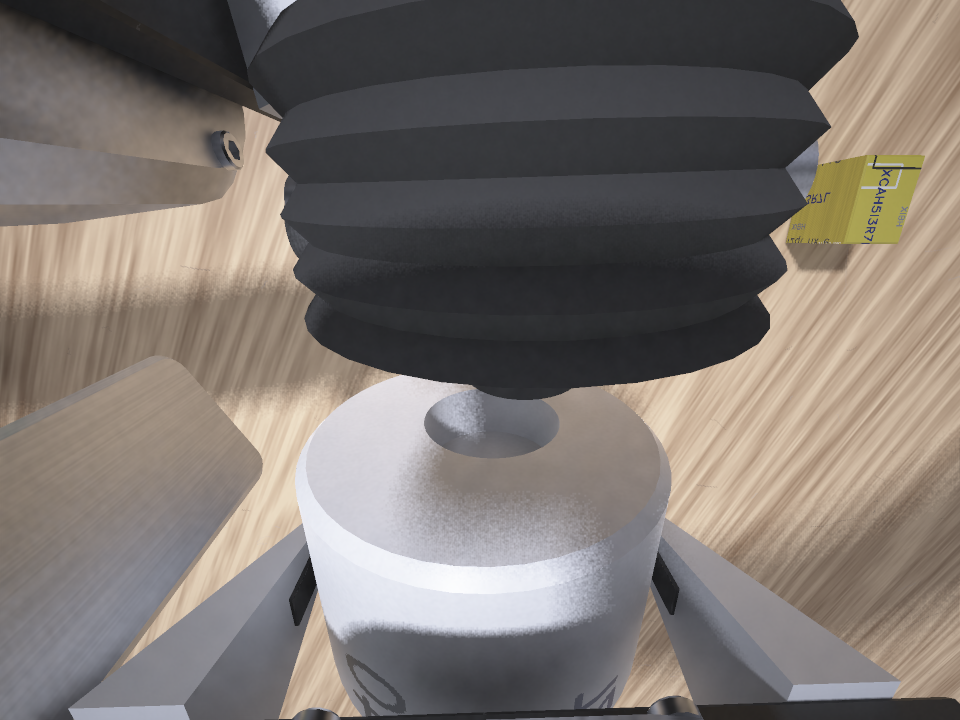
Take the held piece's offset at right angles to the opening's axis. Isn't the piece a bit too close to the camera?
Yes

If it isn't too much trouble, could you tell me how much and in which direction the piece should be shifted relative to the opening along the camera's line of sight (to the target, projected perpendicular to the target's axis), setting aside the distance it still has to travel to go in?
18.0 mm away from the camera

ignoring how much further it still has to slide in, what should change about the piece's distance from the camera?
make it farther

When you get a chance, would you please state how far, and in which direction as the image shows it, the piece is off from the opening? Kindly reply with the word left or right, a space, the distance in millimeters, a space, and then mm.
right 4.8 mm

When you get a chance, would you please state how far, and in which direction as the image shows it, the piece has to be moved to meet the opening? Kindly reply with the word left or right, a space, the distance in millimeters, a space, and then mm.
left 4.8 mm

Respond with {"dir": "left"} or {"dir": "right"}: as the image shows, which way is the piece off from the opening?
{"dir": "right"}

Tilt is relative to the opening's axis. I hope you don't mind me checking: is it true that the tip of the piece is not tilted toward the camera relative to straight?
Yes

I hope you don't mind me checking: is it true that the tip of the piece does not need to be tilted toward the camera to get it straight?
No
